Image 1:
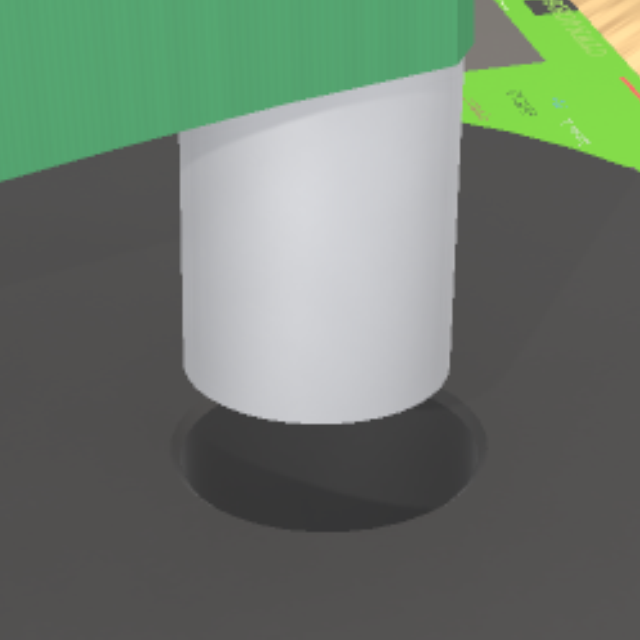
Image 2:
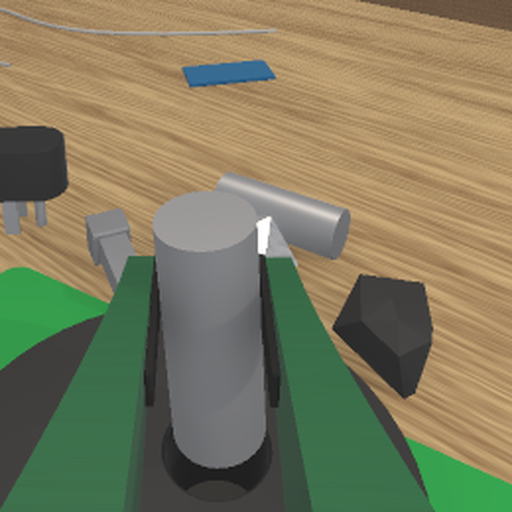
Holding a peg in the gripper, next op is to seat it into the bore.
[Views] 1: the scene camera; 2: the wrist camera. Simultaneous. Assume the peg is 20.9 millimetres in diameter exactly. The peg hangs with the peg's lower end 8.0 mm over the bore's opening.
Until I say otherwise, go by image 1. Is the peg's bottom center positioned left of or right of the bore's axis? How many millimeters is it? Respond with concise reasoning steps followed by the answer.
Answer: Bottom at [316, 360], bore at [329, 443]
Gap along the axis ≈ 8.0 mm
Pushed straight in, it lands at [318, 448]
Its miss has a component of 11.0 px left
Scale that way ≈ 12.42 px/mm
Offset = 11.0 / 12.42 = 0.9 mm
So: Left, 0.9 mm
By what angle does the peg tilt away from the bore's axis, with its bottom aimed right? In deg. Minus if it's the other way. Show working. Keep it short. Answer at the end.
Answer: Bottom at [316, 360]
20 mm back along its center line: [320, 116]
If it were straight, that would be at [312, 122]
The difference has a component of 7.4 px right
At about 13.58 px/mm, that's 7.4 / 13.58 = 0.5 mm
Its rear end leans asin(0.5 / 20) = 1° that way, so its bottom points left
So: -1
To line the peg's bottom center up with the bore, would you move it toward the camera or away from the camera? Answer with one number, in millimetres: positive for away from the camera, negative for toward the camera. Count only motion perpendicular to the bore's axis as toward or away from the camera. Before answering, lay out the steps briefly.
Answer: Image 1: bottom at [316, 360], bore at [329, 443]
Image 2: bottom at [219, 425], bore at [216, 447]
Let g be the gap along the axis, d the offset away from image 1's camera, and s the offset to the right in image 1
s ≈ -0.9 mm
In image 1 it looks 6.5 mm out along the axis: 0.85 g + 0.53 d = 6.5
In image 2 it looks 0.6 mm across the axis (right is positive): -1.0 d + 0.03 s = 0.6
Solving: g = 8.0 mm, d = -0.6 mm
So: 0.6
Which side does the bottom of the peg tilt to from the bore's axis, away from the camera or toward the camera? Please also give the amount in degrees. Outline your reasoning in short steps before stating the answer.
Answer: If it were straight, the peg would be seen about 60° from end-on
It's seen about 63° from end-on
Its rear end leans 63 - 60 = 3° away from the camera, so its bottom points toward the camera
So: Toward, 3°
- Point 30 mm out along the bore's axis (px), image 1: [324, 93]
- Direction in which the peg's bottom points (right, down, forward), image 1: [-0.02, 0.82, 0.57]
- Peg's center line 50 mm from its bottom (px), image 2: [205, 238]
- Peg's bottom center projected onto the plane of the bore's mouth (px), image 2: [219, 451]
